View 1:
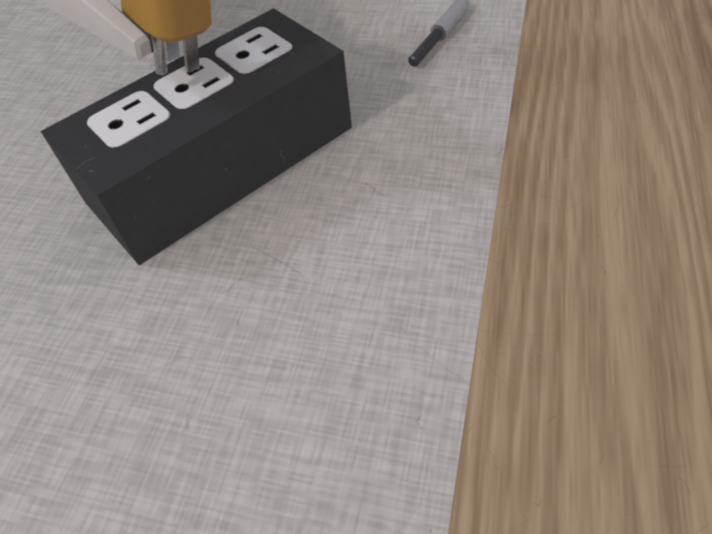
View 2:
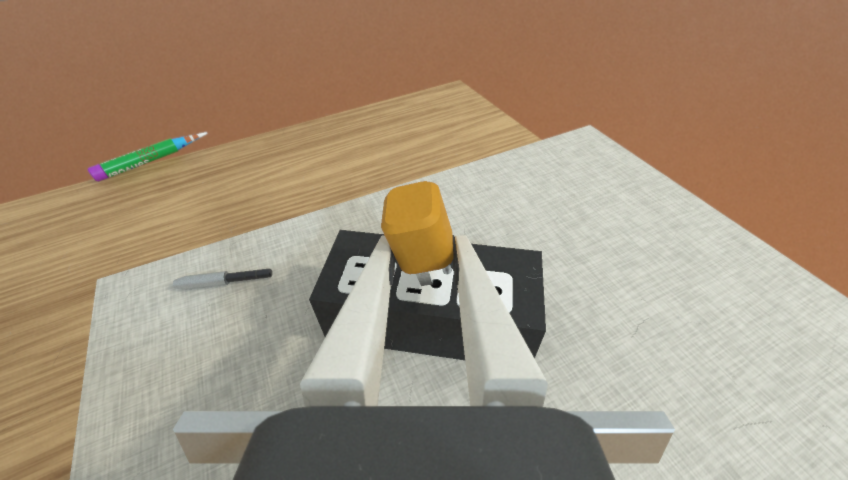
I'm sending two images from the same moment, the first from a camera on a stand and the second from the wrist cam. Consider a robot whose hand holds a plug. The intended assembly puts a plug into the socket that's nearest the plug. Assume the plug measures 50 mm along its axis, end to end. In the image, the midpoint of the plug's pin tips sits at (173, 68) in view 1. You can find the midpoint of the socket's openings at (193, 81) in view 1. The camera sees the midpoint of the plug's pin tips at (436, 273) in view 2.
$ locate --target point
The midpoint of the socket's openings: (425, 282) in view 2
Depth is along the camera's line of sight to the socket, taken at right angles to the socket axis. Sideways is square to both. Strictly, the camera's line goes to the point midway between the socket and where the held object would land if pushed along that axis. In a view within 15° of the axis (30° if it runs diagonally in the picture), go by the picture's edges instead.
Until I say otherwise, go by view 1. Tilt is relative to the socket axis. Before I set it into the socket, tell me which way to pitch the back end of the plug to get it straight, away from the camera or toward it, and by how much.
Toward the camera by 6°
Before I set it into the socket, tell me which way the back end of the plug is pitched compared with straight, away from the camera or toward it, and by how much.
Away from the camera by 6°
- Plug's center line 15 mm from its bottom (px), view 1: (169, 33)
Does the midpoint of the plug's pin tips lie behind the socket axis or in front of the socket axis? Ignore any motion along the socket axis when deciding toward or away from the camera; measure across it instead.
In front
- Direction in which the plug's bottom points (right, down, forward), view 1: [-0.10, 0.73, 0.68]
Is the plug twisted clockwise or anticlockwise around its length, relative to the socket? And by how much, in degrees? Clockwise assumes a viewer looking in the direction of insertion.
9 degrees anticlockwise
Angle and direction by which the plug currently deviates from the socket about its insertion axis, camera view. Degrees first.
9° counterclockwise
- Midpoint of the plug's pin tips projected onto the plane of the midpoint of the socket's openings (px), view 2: (436, 284)
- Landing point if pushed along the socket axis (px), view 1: (180, 87)
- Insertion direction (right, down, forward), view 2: [0.02, 0.68, 0.73]
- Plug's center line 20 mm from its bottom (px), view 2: (426, 247)
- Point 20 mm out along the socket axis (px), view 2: (424, 258)
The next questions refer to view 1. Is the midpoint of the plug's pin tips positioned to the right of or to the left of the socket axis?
Left
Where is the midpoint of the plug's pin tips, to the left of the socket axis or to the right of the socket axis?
Left
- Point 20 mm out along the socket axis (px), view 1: (179, 40)
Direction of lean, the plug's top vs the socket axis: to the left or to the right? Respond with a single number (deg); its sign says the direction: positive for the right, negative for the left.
13
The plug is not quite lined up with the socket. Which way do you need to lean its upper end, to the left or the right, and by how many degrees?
To the left, 13°
